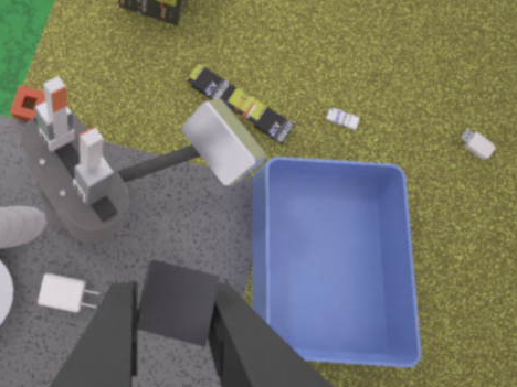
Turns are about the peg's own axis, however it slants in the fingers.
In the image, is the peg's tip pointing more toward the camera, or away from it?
away
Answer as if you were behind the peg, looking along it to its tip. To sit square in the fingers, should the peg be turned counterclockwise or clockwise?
counterclockwise
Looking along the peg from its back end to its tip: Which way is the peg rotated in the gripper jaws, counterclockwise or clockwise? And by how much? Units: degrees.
clockwise, 14°
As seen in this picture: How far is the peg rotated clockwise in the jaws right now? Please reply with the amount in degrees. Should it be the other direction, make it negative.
14
